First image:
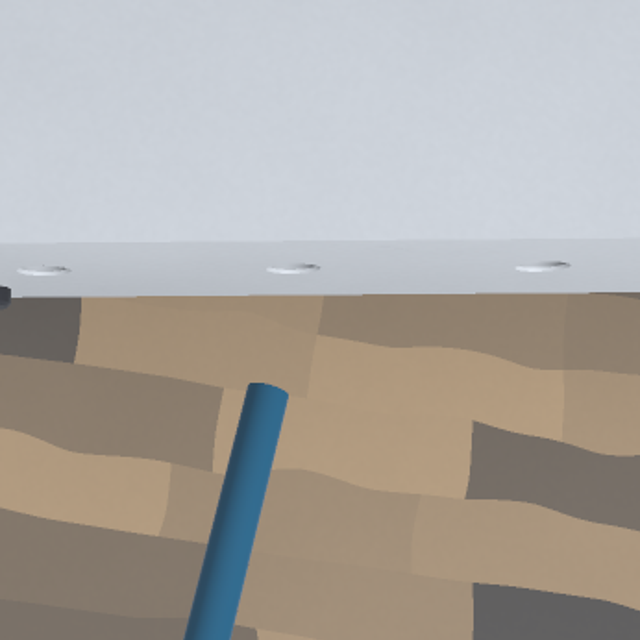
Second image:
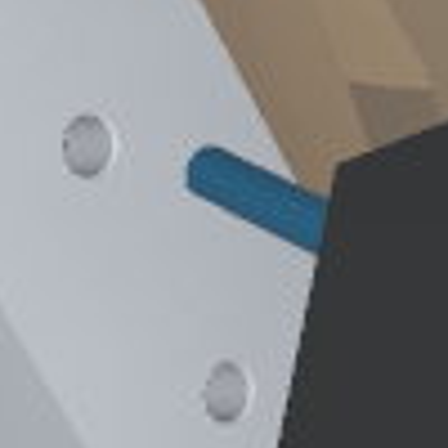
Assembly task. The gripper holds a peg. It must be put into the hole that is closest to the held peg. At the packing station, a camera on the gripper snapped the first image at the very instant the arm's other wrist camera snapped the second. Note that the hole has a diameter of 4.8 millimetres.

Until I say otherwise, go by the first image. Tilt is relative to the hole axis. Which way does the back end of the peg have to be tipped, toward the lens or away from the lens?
Away from the lens
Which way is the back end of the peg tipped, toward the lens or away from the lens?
Toward the lens
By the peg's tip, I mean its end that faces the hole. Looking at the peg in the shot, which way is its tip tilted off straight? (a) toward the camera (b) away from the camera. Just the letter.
b
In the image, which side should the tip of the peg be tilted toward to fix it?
Left
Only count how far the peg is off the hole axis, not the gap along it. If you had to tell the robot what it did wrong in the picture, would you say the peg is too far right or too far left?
I'd say it's too far left.
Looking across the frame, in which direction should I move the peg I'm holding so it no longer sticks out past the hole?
To the right.
